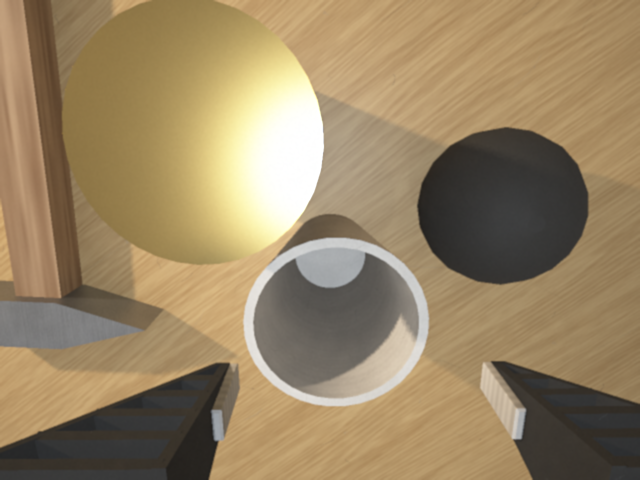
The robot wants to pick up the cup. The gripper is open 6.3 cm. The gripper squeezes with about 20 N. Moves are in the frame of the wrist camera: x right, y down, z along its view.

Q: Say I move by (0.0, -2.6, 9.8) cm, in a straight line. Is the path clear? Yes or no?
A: No
